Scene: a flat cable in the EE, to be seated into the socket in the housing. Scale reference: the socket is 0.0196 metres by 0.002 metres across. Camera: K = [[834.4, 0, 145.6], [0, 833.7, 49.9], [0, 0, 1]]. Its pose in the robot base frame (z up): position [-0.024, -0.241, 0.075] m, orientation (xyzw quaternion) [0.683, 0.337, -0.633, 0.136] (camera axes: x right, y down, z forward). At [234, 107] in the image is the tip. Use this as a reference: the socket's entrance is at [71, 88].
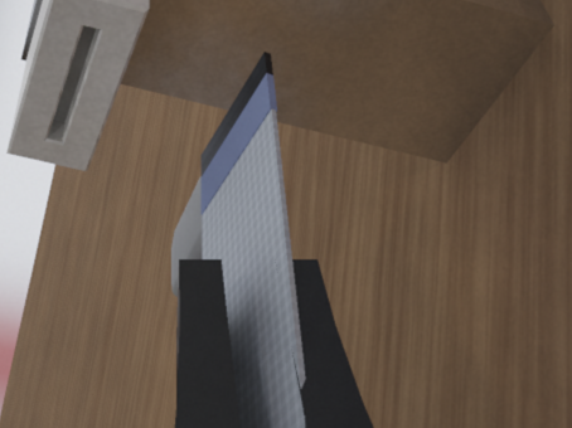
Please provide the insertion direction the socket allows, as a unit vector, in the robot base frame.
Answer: [-1.00, 0.00, 0.00]
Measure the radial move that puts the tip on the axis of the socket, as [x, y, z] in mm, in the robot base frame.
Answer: [0.0, -4.3, 19.6]
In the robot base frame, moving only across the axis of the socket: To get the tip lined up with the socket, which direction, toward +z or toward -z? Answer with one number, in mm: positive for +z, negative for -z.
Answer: 19.6
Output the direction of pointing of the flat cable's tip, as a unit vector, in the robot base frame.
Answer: [-1.00, -0.03, -0.03]
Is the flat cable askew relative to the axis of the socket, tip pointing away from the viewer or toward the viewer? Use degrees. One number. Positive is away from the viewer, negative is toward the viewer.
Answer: 2
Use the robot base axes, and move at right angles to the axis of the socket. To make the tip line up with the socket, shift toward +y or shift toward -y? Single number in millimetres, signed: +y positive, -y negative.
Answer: -4.3
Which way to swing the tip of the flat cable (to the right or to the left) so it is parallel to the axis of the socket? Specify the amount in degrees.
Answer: Left, 1°
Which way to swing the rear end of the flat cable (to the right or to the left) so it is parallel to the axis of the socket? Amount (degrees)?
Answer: Right, 1°
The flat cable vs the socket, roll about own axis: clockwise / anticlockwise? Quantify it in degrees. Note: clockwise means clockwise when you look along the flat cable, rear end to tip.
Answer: Clockwise, 4°
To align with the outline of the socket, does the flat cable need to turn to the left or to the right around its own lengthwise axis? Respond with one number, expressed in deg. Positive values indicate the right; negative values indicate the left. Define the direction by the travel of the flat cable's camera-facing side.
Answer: -4
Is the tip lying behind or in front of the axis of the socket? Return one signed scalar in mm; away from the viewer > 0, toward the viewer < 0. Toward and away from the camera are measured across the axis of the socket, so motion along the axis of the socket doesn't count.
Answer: 1.1
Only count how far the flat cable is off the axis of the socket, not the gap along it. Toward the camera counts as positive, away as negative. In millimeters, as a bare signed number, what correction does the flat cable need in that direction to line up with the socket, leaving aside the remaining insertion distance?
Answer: 1.1
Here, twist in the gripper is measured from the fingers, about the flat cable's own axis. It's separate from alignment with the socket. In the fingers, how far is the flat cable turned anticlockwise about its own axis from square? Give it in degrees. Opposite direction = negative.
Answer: -21
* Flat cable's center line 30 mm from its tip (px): [244, 317]
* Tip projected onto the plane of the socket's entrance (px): [233, 100]
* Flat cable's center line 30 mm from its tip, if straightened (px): [250, 324]
